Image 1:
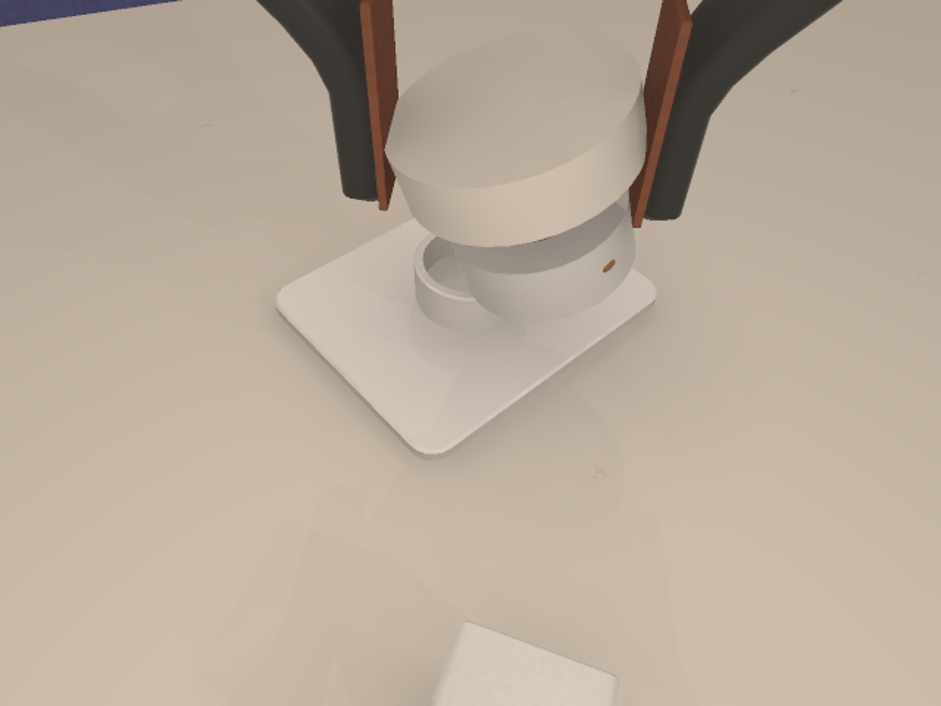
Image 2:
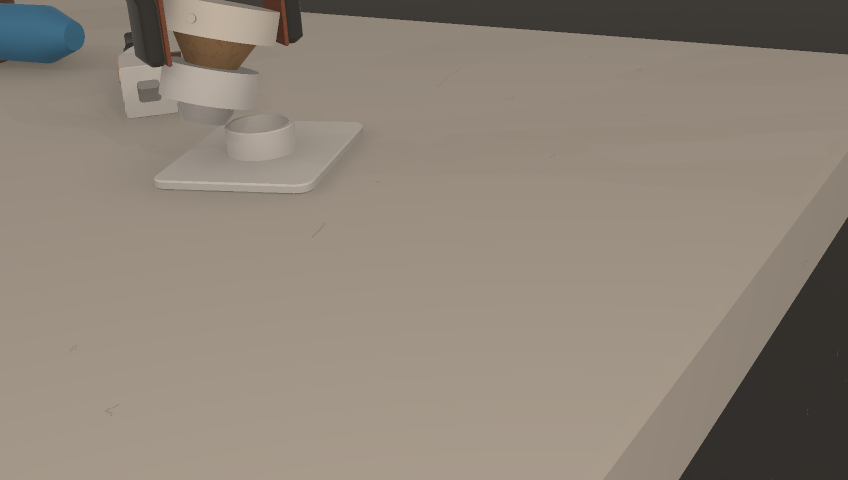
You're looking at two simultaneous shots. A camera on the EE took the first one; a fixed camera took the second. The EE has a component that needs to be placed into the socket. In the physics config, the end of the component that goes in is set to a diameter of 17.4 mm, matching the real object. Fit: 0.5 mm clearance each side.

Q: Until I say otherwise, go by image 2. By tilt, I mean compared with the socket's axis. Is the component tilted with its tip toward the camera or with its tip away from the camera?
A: It's tilted 7.8° with its tip toward the camera.
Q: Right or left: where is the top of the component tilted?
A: right
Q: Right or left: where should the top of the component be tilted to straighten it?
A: left
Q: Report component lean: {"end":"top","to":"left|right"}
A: {"end":"top","to":"right"}
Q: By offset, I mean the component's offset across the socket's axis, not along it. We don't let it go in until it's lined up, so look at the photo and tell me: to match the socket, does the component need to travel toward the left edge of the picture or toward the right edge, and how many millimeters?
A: Toward the right edge, 16.9 mm
